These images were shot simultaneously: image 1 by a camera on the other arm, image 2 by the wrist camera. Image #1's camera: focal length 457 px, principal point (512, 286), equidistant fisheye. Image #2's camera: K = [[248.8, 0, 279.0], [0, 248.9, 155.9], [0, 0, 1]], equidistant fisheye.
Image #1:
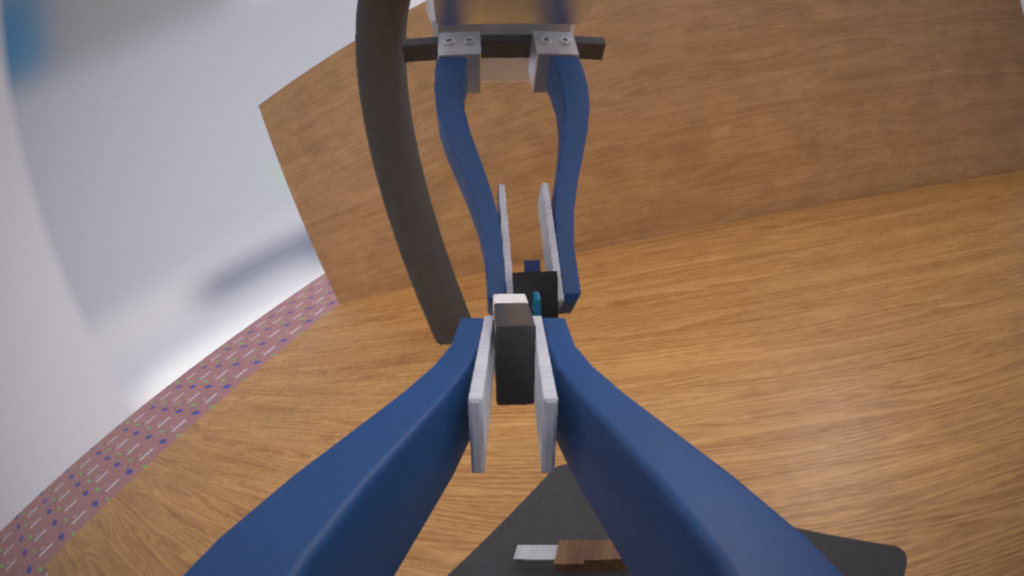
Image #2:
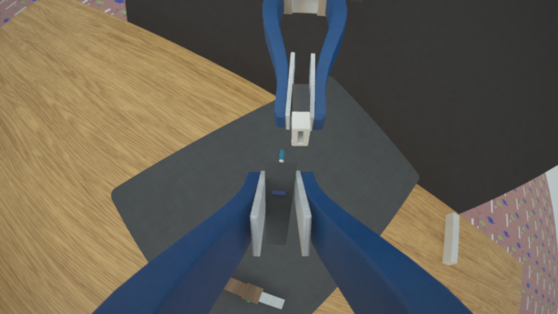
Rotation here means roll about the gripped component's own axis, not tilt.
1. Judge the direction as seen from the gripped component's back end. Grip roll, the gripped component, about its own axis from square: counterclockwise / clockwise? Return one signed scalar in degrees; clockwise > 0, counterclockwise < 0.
0
